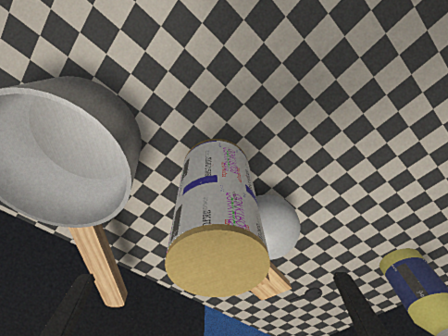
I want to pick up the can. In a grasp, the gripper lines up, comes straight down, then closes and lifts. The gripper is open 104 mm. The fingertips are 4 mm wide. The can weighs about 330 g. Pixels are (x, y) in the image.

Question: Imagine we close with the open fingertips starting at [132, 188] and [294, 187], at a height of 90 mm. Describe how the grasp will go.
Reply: The fingers miss it, and close on air.
